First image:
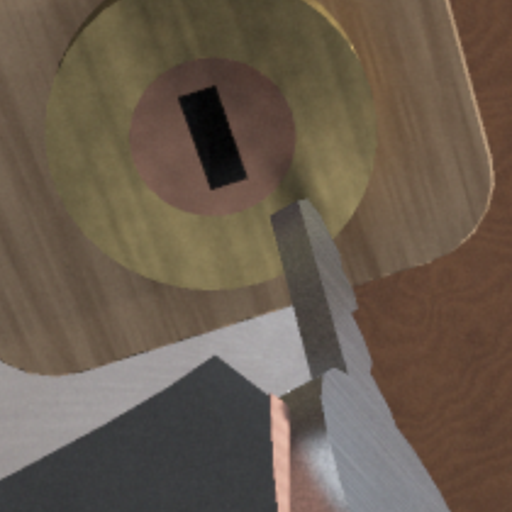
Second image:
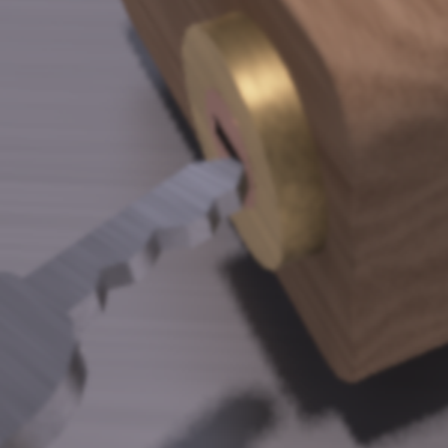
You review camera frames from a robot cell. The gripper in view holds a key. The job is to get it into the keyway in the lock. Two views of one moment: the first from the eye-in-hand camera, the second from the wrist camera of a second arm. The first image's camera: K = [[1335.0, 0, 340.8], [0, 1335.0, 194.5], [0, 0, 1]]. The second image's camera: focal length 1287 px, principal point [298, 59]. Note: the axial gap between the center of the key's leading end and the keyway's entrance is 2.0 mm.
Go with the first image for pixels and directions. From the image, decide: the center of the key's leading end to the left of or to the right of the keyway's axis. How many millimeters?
Right, 6.6 mm

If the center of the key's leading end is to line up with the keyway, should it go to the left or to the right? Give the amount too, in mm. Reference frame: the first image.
Left, 6.6 mm

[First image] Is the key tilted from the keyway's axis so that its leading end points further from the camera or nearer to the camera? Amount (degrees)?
Nearer, 19.0°

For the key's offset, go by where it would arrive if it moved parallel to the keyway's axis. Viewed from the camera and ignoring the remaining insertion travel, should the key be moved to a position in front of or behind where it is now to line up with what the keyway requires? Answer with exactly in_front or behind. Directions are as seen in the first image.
in_front

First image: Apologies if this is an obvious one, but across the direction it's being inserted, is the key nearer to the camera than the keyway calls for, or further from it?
further

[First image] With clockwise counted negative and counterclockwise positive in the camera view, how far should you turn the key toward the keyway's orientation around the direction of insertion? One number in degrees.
-14.3°

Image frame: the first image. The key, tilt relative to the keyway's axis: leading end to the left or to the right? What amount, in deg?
Left, 4.4°

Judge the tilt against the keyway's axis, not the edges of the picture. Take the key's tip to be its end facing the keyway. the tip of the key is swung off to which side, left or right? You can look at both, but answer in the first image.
left
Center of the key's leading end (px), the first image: [300, 215]
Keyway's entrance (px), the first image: [213, 138]
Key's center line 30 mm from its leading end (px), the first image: [379, 489]
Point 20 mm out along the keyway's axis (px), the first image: [216, 222]
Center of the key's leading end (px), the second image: [239, 172]
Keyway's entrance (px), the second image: [230, 148]
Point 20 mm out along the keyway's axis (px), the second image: [54, 209]
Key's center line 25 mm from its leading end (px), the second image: [39, 312]
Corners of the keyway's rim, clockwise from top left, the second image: [213, 112], [244, 163], [246, 185], [216, 133]
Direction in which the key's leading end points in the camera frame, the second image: [0.72, -0.47, 0.51]
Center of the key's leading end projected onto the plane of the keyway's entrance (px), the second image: [257, 165]
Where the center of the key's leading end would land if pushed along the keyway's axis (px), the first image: [299, 207]

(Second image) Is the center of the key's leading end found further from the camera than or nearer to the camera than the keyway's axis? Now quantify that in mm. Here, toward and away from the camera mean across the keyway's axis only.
Nearer, 9.4 mm

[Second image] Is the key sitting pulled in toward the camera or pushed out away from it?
Pulled in toward the camera, 9.4 mm.
